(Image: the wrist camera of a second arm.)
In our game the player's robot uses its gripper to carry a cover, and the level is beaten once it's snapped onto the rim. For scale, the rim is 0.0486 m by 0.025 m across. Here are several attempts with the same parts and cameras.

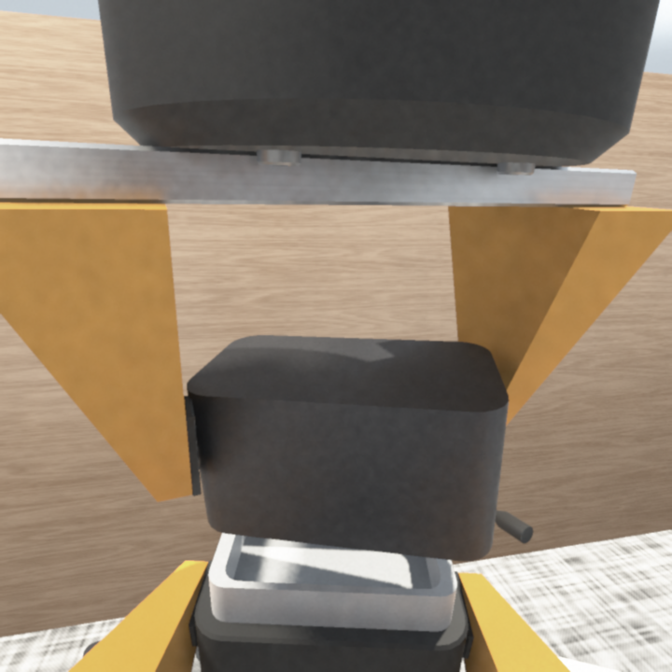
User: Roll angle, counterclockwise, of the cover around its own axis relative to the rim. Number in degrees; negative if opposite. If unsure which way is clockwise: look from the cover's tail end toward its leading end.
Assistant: -9

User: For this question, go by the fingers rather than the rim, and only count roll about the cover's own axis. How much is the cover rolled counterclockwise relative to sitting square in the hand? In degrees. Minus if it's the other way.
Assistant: -32

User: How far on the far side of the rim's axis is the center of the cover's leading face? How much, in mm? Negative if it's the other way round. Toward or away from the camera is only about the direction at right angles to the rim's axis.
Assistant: -0.2

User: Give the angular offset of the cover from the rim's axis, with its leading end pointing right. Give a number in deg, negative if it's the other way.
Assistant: 3

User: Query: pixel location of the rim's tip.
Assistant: (333, 540)

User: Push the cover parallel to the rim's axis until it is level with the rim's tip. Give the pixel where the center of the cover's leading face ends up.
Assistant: (347, 542)

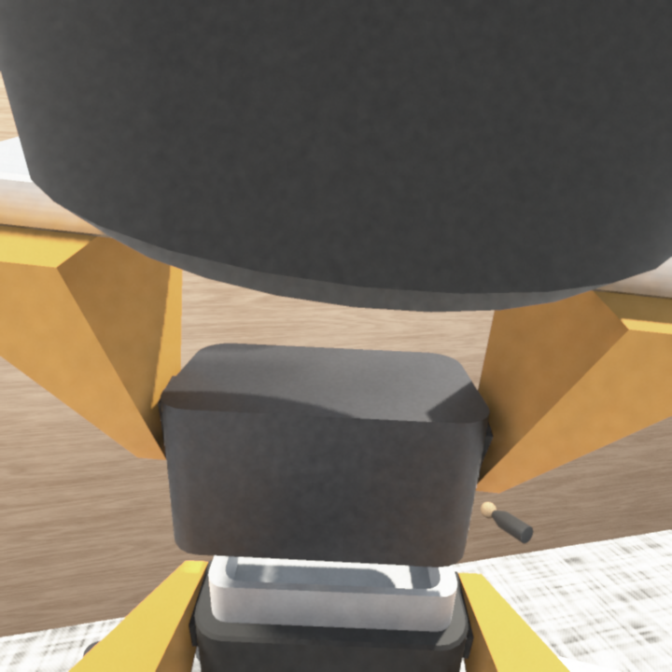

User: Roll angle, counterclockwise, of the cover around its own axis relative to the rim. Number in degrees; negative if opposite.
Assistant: 0

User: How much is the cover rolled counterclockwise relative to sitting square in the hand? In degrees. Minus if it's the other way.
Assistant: -1

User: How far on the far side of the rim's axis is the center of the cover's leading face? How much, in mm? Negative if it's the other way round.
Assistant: -1.9

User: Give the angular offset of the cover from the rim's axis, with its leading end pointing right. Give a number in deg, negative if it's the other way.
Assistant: -1

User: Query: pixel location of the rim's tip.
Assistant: (333, 540)

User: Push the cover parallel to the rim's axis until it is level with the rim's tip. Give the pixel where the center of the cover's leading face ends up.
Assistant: (321, 547)

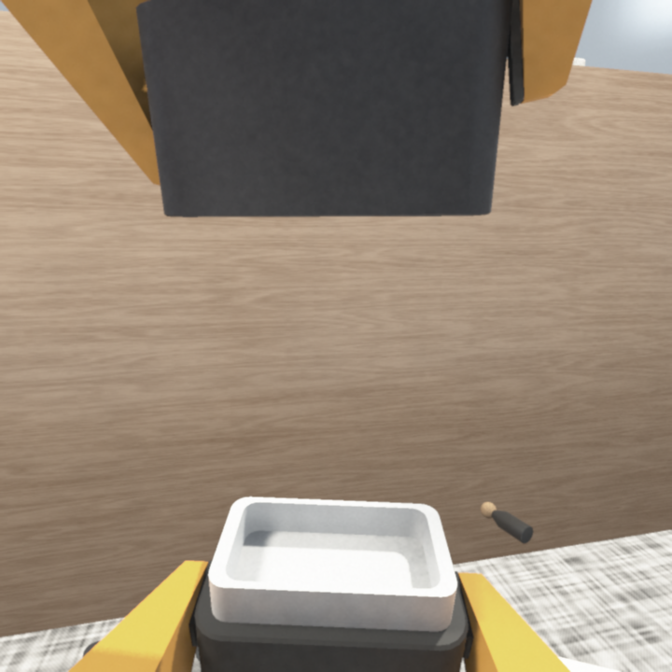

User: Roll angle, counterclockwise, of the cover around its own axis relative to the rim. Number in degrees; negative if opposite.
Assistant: -4

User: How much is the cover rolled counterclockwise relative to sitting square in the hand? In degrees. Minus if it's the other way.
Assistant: 11

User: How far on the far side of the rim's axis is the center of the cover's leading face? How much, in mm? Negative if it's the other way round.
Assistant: 8.9

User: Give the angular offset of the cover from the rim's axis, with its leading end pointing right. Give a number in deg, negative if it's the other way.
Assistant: 2

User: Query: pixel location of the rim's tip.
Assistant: (333, 540)

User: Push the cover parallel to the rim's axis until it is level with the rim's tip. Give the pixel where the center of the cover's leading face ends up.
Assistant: (322, 510)

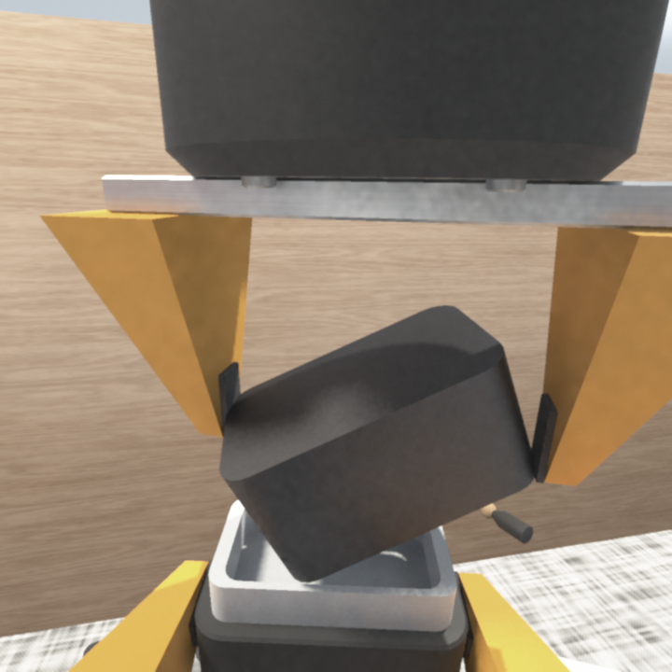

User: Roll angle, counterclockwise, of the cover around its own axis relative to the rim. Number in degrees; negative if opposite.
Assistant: 10

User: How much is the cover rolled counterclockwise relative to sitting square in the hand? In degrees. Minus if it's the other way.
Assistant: 23

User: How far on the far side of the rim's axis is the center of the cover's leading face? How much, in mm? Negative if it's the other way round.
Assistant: 6.3

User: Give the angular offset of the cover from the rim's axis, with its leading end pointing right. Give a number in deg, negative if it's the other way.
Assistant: 23

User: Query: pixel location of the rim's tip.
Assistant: (333, 540)

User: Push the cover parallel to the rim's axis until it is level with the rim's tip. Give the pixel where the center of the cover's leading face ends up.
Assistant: (393, 525)

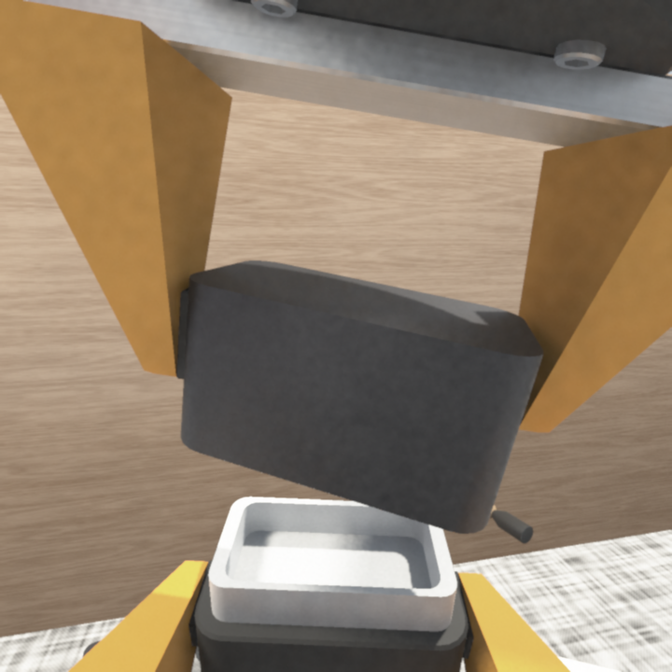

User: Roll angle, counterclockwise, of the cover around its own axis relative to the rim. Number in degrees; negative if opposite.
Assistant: -14

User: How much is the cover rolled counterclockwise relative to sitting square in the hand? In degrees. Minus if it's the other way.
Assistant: -14

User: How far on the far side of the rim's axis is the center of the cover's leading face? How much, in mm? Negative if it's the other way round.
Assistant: -4.0

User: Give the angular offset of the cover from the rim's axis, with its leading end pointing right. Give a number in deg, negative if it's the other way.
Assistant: -7

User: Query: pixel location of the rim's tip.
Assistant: (333, 540)

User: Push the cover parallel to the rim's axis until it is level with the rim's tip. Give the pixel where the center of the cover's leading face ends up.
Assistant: (335, 555)

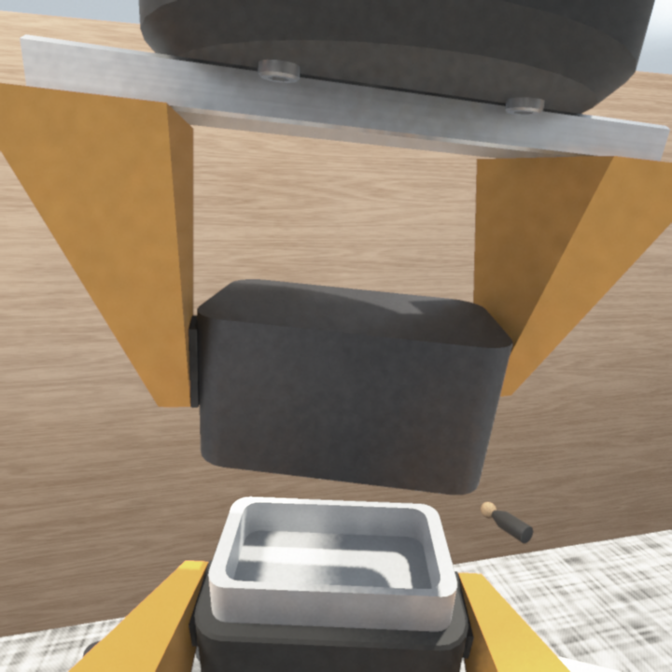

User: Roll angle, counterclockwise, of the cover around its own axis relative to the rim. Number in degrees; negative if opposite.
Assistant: -3

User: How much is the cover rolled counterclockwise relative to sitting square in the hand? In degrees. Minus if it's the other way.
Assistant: -17

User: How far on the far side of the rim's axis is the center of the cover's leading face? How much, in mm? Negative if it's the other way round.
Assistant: 5.5

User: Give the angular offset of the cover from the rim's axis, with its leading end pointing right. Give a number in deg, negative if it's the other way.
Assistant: -3

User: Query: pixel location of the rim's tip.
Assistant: (333, 540)

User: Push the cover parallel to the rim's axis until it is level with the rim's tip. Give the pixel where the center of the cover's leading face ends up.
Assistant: (338, 522)

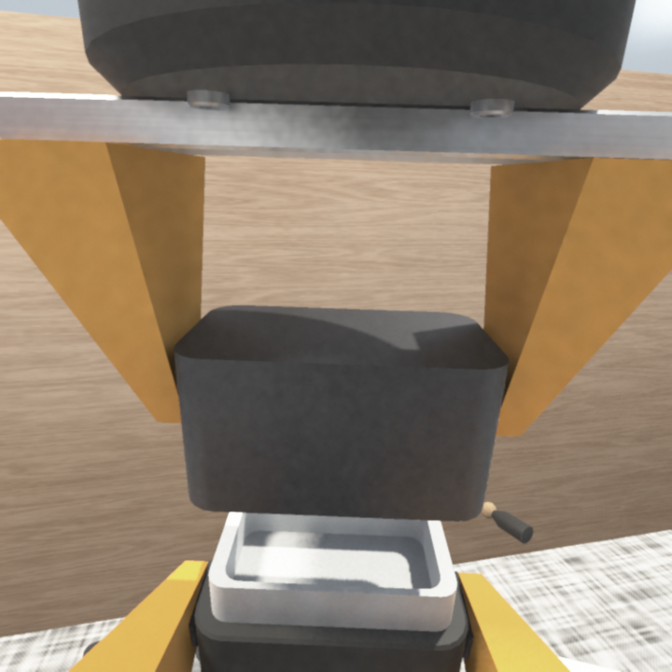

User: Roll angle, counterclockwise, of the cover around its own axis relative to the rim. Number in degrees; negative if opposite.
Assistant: 0

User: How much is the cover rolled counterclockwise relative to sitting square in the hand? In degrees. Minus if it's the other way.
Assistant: 0

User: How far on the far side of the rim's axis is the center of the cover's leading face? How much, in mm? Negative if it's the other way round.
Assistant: 0.0

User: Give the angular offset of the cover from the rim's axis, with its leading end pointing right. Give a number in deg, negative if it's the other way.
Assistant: 0

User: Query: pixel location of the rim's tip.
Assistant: (333, 540)

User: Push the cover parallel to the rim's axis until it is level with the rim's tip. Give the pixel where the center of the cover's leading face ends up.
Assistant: (333, 540)

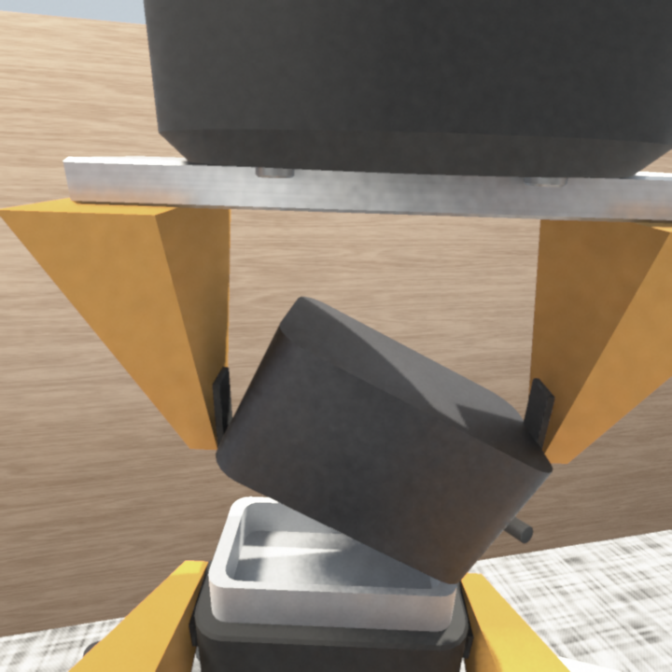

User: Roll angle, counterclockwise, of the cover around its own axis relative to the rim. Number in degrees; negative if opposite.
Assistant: -4

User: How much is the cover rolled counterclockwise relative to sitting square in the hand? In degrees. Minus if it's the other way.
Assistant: -4

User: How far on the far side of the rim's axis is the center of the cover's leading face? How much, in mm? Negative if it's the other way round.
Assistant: 2.4

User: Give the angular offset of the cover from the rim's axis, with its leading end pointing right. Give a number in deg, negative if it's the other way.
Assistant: -26

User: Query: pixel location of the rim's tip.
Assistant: (333, 540)

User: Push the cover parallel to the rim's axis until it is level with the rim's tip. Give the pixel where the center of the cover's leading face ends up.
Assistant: (342, 532)
